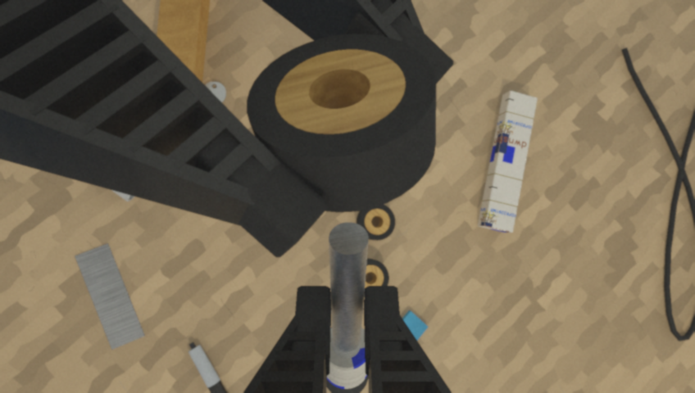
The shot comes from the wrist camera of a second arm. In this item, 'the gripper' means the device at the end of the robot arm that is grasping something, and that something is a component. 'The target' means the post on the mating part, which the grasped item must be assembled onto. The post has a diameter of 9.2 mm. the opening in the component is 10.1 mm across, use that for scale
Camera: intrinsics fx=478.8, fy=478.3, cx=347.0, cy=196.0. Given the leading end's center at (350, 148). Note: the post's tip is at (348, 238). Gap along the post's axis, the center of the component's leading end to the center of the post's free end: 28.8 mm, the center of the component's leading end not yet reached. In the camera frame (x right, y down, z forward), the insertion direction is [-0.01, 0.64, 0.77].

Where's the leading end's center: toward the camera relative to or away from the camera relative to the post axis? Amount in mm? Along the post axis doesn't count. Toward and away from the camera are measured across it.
0.0 mm
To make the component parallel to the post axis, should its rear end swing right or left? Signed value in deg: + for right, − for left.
8
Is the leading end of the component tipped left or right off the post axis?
right
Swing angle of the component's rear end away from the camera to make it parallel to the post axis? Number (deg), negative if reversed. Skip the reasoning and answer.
1
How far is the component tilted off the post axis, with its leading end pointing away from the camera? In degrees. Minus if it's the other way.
1
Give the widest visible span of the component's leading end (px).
168
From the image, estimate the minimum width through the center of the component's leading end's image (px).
119
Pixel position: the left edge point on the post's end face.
(328, 237)
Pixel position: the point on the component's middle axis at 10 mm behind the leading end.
(342, 106)
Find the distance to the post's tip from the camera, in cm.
11.1 cm
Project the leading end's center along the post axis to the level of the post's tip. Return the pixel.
(348, 237)
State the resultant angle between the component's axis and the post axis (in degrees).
8
